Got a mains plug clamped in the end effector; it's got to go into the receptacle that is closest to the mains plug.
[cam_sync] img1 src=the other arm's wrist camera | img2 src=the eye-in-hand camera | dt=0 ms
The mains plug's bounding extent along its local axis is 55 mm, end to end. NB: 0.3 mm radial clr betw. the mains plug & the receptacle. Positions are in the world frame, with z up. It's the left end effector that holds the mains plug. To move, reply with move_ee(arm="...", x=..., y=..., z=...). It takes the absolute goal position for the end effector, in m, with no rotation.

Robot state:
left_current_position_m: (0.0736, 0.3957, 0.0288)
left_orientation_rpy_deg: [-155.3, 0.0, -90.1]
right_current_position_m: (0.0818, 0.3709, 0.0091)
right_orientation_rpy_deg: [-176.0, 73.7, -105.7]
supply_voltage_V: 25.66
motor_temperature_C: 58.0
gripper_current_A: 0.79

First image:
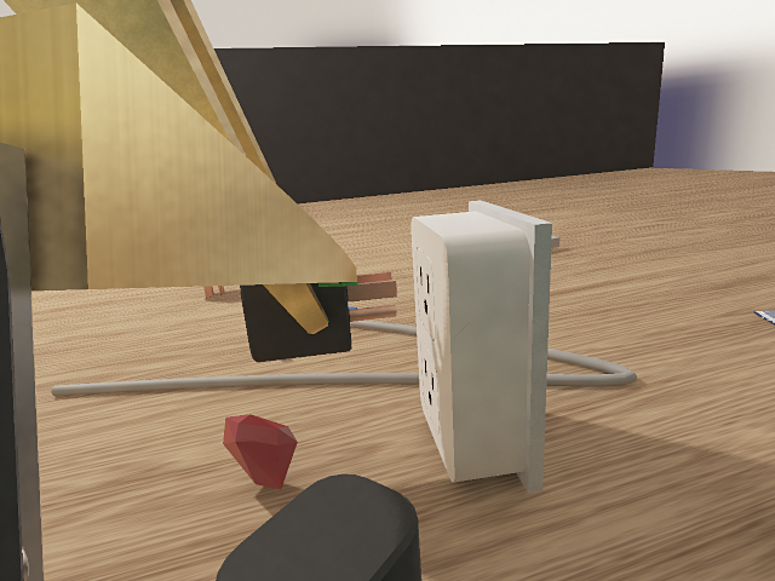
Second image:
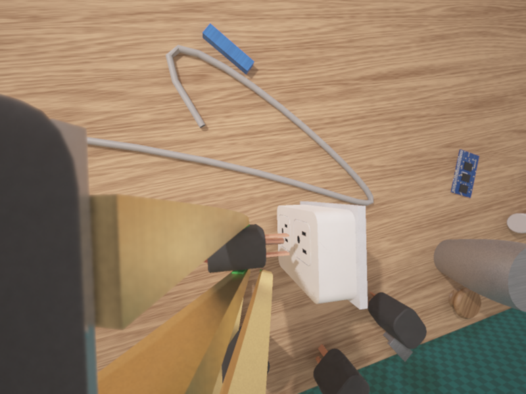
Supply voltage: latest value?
25.66 V
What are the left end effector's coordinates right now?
(0.0736, 0.3957, 0.0288)
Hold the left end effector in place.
move_ee(arm="left", x=0.0736, y=0.3957, z=0.0288)
